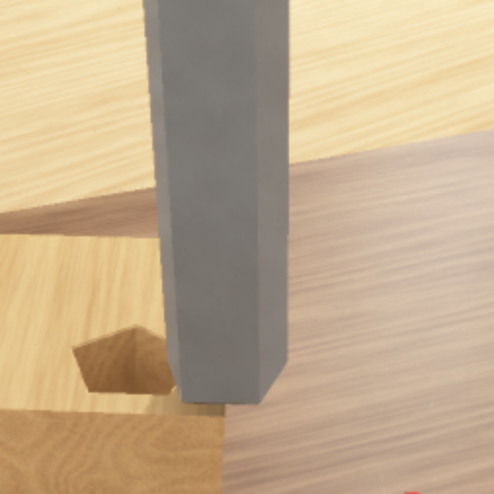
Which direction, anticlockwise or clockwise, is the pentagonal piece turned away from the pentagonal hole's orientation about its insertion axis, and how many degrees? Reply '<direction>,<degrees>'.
clockwise,5

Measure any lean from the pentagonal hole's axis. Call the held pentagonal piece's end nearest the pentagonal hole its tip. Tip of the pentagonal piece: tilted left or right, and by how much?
Right by 4°

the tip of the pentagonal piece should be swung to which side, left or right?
left

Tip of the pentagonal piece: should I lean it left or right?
Left.

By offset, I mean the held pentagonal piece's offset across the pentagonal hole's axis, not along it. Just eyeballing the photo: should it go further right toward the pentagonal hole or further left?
It should go further left.

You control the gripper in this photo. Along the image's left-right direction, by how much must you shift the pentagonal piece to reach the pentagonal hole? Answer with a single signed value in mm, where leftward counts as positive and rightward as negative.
+18.5 mm

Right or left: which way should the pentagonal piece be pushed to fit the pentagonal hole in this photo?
It should be pushed to the left.

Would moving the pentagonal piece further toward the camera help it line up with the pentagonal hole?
No

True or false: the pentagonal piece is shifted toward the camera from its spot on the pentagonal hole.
True

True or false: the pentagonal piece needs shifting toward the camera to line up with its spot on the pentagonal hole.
False
